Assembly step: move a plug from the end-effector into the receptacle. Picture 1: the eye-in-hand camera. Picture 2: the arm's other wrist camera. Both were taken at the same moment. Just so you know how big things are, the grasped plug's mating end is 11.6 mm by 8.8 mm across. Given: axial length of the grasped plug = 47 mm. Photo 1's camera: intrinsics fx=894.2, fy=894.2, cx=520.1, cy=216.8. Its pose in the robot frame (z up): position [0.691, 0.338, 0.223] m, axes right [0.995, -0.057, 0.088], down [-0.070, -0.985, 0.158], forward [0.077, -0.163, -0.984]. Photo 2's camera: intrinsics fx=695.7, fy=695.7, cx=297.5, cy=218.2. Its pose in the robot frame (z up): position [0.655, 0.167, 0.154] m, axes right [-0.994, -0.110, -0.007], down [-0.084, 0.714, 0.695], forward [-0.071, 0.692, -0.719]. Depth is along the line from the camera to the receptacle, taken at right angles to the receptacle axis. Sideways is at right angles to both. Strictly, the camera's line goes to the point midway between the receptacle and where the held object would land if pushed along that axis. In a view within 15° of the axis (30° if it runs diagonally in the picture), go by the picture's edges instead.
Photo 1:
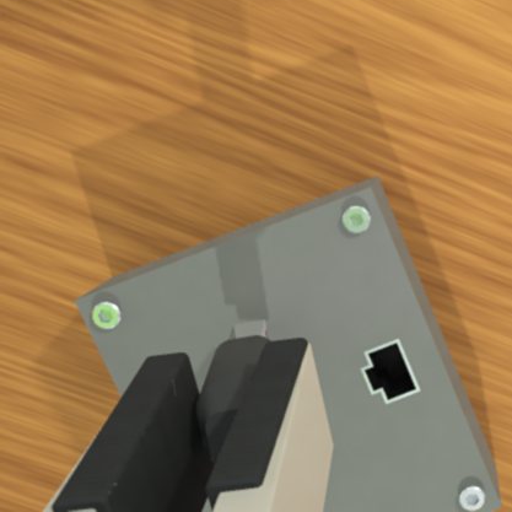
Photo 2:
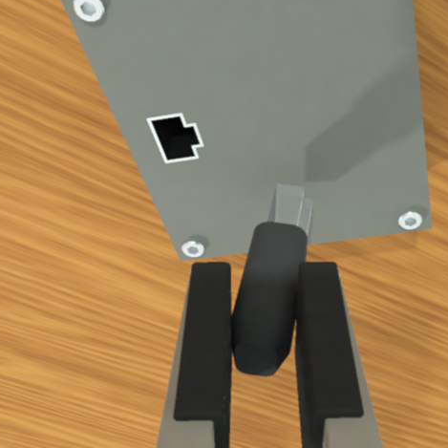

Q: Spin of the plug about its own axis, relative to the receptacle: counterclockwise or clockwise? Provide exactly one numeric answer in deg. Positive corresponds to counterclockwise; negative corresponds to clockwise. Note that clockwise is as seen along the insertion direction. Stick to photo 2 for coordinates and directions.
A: -13.8
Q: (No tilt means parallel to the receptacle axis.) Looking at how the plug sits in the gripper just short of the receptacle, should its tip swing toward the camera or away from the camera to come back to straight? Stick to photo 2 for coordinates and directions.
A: Its tip should swing 1.6° toward the camera.
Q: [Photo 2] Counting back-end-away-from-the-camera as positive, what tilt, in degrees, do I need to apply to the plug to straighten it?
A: 1.6 degrees
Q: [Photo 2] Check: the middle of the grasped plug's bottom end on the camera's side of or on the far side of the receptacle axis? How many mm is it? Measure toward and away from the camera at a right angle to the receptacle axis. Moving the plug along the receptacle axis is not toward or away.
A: 9.4 mm to the far side
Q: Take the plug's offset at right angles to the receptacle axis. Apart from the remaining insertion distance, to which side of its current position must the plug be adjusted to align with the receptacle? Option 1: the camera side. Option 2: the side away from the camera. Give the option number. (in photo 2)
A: 1
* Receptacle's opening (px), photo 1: (392, 371)
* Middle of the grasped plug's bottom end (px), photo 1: (253, 346)
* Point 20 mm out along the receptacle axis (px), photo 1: (387, 402)
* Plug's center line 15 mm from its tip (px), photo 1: (248, 370)
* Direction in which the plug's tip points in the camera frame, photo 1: [-0.21, -0.18, 0.96]
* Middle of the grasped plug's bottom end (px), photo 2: (289, 202)
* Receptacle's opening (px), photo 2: (173, 138)
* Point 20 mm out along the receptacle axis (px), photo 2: (160, 195)
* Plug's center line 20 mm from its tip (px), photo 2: (277, 260)
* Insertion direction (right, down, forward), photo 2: [0.01, -0.70, 0.72]
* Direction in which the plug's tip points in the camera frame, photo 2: [0.13, -0.66, 0.74]
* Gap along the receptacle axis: 7.3 mm
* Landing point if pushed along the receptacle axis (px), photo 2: (290, 183)
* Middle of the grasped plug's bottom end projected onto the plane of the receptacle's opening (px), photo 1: (260, 337)
